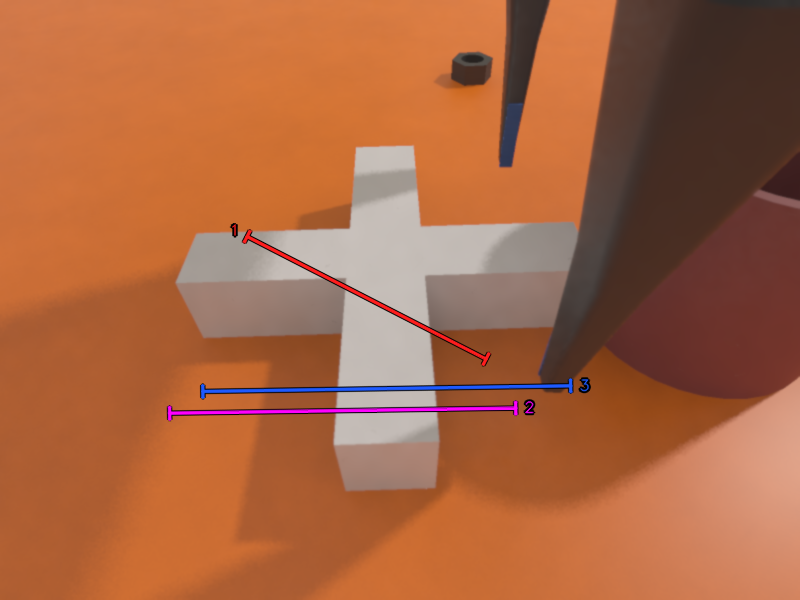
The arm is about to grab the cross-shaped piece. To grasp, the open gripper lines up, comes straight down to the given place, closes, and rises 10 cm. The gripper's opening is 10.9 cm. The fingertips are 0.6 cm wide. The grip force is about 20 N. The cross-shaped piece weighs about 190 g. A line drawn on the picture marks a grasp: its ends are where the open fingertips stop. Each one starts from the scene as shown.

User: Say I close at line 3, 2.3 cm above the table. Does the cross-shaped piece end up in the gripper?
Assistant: Yes.

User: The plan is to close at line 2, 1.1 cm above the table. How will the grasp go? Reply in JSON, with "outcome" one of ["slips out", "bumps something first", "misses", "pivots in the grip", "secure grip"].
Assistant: {"outcome": "secure grip"}
